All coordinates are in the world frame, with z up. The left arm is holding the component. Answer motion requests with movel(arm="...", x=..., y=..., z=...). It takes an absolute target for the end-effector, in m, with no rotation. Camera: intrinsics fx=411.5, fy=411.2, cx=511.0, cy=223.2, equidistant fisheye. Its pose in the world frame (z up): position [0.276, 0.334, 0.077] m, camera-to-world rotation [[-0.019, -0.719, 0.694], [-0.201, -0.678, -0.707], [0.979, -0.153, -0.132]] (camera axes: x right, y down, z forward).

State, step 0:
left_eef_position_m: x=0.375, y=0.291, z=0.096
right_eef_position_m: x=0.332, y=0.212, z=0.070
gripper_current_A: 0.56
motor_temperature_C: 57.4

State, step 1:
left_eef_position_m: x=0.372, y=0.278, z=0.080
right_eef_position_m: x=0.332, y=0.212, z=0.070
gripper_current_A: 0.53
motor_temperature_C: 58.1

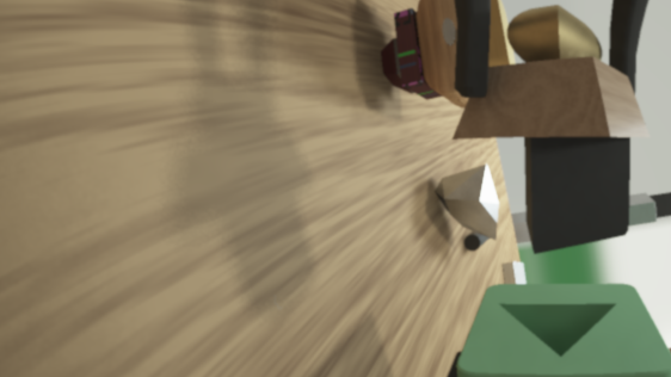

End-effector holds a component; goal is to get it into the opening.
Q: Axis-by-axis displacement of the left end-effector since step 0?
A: x=-0.003, y=-0.013, z=-0.016
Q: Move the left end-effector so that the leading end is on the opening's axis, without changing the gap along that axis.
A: movel(arm="left", x=0.377, y=0.275, z=0.079)
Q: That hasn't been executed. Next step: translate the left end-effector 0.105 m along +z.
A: movel(arm="left", x=0.372, y=0.278, z=0.185)
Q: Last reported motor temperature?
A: 58.1 C
